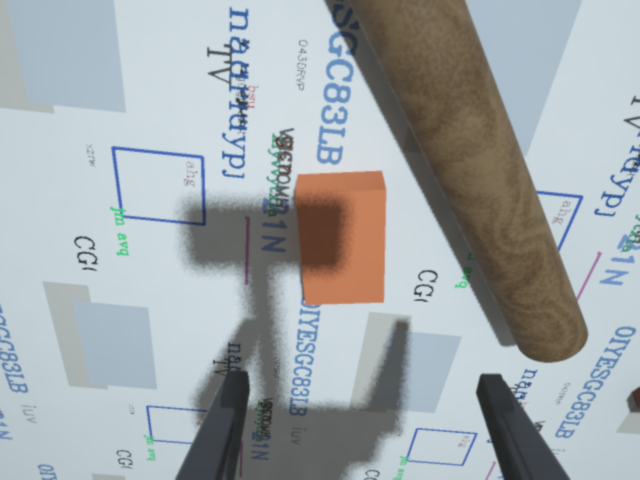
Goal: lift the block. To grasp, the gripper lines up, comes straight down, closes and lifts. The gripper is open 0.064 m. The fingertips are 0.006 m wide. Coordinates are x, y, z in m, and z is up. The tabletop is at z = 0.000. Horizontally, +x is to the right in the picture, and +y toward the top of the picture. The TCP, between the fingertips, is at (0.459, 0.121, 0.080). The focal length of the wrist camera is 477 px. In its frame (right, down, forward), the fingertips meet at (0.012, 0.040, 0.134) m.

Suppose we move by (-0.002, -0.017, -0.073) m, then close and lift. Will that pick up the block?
Yes

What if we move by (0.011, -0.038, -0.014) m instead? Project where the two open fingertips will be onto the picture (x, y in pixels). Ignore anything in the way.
(294, 424) and (478, 426)

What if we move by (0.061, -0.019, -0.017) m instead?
(444, 383) and (638, 385)

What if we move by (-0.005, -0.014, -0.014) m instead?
(242, 374) and (441, 376)

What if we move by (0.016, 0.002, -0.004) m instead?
(306, 364) and (531, 366)

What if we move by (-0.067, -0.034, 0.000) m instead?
(50, 450) and (248, 452)

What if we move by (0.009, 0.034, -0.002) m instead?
(277, 280) and (537, 282)
